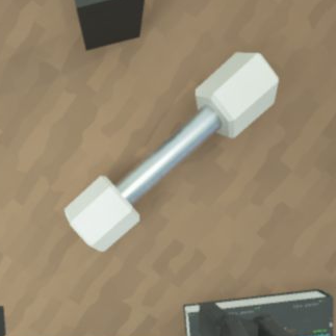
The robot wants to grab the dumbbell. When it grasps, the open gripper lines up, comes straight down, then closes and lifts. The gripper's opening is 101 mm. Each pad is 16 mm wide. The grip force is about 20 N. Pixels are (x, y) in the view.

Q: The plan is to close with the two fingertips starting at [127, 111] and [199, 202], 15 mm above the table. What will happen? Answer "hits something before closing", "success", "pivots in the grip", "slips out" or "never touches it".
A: success
